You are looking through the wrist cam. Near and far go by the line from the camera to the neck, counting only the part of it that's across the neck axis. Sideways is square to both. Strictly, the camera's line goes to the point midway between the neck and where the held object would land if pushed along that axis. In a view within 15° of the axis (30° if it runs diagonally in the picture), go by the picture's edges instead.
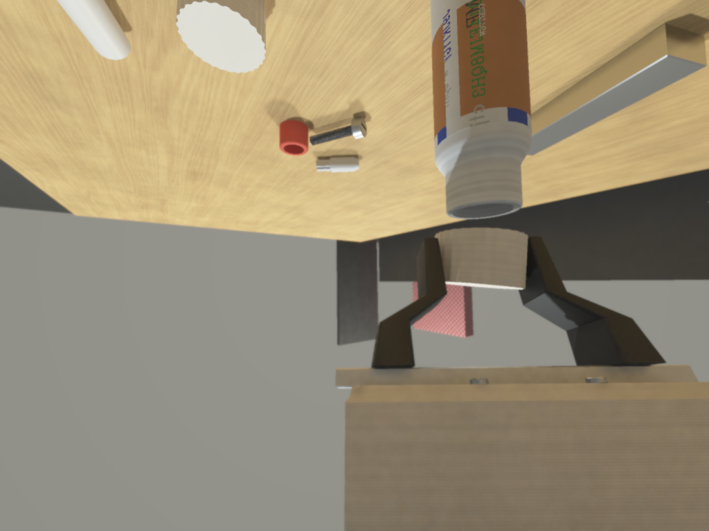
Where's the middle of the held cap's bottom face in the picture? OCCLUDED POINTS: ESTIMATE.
[478, 237]
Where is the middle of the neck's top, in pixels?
[482, 211]
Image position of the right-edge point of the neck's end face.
[520, 207]
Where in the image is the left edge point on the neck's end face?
[447, 215]
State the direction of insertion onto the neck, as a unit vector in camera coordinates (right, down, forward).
[-0.01, -1.00, 0.06]
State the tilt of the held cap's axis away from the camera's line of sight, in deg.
79°
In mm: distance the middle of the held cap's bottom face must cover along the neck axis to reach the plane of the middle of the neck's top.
10 mm
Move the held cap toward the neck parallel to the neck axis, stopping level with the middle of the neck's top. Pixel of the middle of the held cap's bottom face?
[477, 213]
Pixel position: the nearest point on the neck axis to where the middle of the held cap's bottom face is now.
[483, 235]
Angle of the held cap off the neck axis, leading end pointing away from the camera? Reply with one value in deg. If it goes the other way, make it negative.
3
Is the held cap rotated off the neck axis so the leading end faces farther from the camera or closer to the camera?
farther
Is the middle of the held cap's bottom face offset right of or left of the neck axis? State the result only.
left
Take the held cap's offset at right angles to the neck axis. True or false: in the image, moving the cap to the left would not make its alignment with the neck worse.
False
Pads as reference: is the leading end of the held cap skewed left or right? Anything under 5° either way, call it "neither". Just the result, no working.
right
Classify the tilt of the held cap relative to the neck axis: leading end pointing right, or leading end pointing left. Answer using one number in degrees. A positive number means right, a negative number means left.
5
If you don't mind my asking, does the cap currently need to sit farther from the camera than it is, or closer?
closer
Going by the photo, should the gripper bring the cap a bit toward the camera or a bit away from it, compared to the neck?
A bit toward the camera, 3 mm.
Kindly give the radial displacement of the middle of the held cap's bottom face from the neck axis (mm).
4 mm
